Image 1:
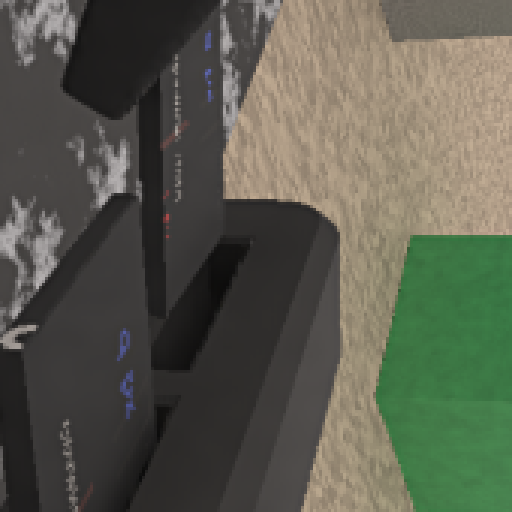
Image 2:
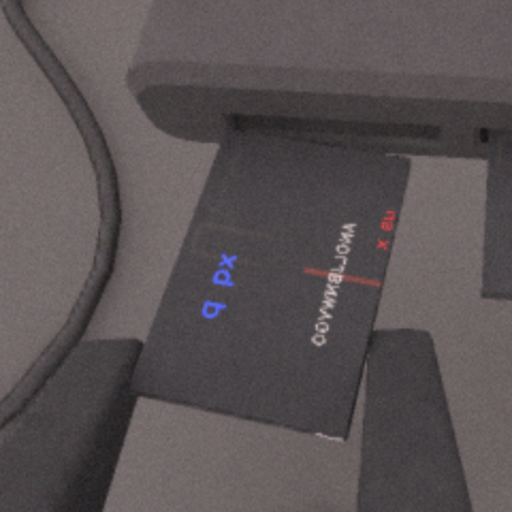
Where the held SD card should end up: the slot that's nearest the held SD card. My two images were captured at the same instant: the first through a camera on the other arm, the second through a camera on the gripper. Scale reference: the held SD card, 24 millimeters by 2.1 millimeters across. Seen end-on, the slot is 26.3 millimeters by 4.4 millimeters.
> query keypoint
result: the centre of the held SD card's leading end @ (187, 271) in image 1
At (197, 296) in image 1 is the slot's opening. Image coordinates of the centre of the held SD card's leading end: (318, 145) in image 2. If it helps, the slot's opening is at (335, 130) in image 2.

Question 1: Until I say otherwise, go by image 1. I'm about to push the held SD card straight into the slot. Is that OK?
No. Swing the held SD card's back end 2° left and 6° toward the camera, pivoting on its leading end. Move the held SD card 1 mm right and 2 mm toward the camera. Then push it straight in.

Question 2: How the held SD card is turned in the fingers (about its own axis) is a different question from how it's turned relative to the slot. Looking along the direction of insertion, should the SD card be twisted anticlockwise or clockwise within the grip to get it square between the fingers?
clockwise

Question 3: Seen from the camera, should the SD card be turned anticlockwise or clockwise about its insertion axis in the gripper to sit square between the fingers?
Clockwise

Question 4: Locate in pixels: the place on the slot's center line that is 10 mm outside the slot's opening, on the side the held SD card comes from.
(192, 202)

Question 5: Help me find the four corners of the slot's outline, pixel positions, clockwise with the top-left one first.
(207, 237), (247, 239), (186, 368), (137, 365)

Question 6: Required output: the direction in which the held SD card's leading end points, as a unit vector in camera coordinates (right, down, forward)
[-0.01, 0.97, 0.23]

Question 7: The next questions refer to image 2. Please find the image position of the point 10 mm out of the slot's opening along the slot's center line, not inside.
(322, 205)

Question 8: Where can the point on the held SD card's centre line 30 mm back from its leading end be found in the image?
(241, 396)

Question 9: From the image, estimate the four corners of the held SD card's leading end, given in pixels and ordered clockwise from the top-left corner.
(226, 126), (410, 157), (411, 165), (230, 134)

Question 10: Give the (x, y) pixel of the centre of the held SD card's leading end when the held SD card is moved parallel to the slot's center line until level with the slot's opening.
(320, 134)

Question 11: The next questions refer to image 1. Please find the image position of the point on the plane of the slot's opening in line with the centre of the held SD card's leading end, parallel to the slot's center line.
(188, 285)
